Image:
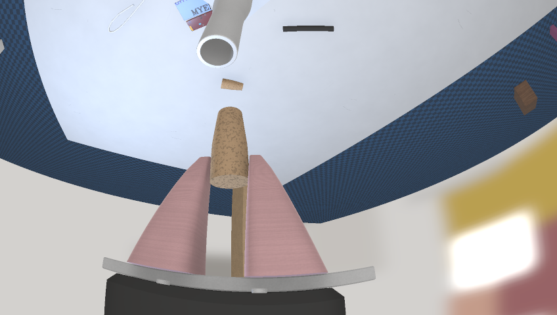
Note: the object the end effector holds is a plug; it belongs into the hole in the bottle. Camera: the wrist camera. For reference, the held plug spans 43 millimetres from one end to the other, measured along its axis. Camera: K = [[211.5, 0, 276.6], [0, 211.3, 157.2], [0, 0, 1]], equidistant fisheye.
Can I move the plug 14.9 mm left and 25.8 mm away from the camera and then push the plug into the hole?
Not yet. That move goes the wrong way. Swing the plug's back end 4 degrees left, pivoting on its tip. Move the plug 14.9 mm left and 25.8 mm towards the camera. Then guide it straight in.
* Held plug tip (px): (230, 114)
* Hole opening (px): (216, 52)
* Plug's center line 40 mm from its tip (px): (229, 176)
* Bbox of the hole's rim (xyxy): [200, 38, 233, 65]
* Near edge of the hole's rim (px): (219, 38)
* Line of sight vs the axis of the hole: 36 degrees
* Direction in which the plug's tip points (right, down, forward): [-0.11, -0.90, 0.43]
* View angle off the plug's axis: 52 degrees
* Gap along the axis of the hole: 24.4 mm
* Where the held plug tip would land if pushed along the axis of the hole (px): (233, 86)
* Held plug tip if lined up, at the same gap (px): (209, 79)
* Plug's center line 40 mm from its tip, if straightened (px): (224, 176)
